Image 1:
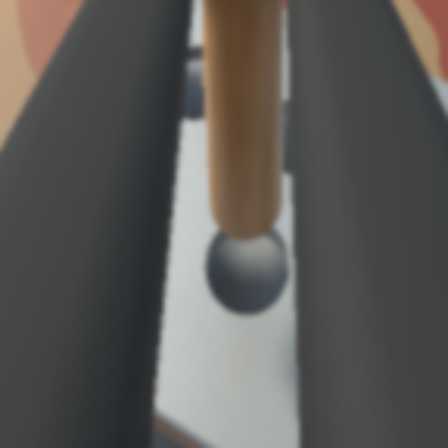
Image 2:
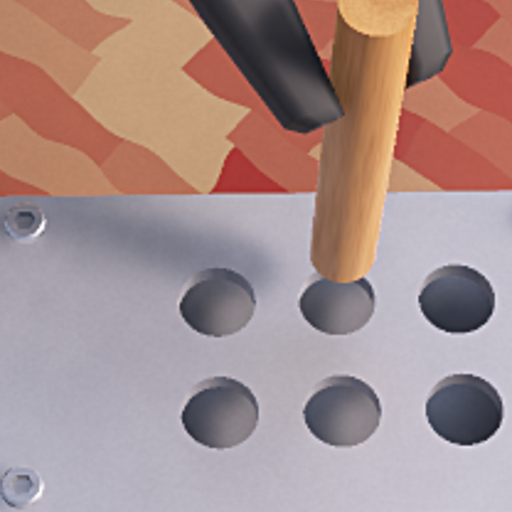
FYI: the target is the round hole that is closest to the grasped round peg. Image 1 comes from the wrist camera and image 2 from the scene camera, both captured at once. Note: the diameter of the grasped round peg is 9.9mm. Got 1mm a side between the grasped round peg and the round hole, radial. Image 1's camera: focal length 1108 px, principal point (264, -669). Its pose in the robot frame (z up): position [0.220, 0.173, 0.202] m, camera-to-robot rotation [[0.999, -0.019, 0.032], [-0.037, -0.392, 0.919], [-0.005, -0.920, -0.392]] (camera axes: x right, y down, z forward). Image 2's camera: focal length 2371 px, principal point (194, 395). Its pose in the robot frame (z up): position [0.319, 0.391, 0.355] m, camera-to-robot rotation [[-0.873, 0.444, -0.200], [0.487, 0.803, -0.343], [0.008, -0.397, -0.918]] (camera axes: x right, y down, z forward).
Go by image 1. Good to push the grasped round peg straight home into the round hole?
Yes. It's lined up and straight, so guide it straight in.
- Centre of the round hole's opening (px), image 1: (247, 264)
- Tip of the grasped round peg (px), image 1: (246, 198)
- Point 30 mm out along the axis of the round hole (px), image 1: (244, 126)
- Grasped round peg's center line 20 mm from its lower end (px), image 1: (244, 101)
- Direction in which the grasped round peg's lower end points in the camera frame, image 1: [0.00, 0.92, 0.39]
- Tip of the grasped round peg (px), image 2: (342, 253)
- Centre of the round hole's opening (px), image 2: (337, 300)
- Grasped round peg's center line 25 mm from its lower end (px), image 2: (353, 172)
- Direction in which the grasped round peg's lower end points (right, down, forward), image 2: [-0.01, 0.40, 0.92]
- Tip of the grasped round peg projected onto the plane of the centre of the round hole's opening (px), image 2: (335, 298)
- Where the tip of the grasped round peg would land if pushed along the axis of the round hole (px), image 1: (247, 267)
